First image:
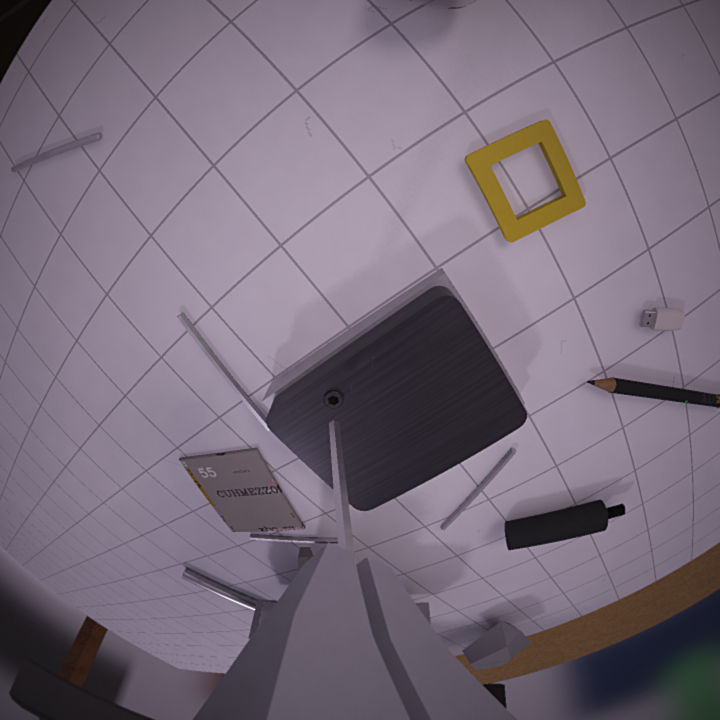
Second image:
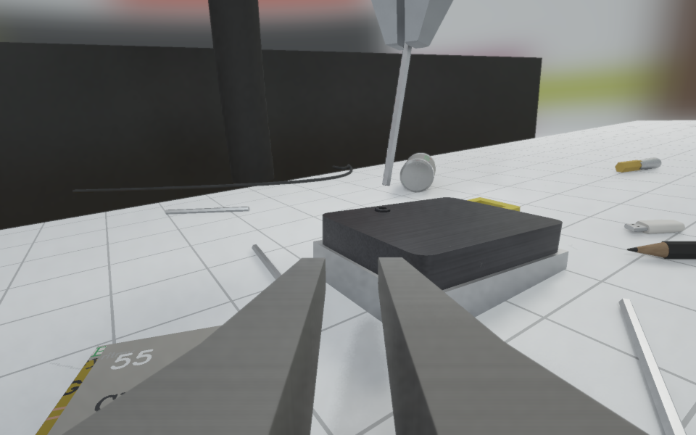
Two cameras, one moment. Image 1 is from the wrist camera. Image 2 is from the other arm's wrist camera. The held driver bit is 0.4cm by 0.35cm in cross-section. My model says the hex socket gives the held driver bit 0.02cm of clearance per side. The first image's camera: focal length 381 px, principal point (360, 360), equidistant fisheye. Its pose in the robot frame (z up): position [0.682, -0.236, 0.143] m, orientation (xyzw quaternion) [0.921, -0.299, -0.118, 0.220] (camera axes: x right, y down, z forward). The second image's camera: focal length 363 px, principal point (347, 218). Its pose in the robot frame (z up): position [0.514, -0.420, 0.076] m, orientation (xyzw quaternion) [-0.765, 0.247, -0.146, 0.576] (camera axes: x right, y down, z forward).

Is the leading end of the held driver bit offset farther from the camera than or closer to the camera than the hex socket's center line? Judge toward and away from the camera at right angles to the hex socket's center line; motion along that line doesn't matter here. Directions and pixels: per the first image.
Farther
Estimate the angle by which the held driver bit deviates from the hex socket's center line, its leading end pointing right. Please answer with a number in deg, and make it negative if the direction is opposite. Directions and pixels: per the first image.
-6
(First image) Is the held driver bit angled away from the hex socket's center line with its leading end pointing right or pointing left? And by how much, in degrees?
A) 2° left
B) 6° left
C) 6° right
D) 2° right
B
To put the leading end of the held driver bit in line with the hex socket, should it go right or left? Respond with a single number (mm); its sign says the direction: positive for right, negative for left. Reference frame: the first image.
-1.5
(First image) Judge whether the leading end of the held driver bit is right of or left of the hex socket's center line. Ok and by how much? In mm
1.5 mm right
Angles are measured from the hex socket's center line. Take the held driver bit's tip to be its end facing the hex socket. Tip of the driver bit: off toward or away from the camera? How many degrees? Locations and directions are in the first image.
Away, 5°
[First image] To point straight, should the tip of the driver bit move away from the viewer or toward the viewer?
toward
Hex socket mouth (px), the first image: (333, 400)
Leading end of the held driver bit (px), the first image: (334, 424)
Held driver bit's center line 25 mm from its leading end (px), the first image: (338, 467)
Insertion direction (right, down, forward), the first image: [0.01, -0.43, 0.90]
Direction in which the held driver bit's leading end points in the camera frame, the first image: [-0.10, -0.35, 0.93]
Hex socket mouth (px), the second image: (382, 208)
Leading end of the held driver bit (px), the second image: (385, 185)
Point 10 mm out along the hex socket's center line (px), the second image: (383, 187)
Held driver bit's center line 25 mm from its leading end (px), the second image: (394, 130)
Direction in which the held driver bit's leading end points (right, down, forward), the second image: [-0.14, 0.98, 0.17]
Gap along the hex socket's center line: 11.5 mm
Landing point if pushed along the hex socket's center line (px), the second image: (384, 209)
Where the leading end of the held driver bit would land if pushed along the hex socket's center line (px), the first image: (336, 407)
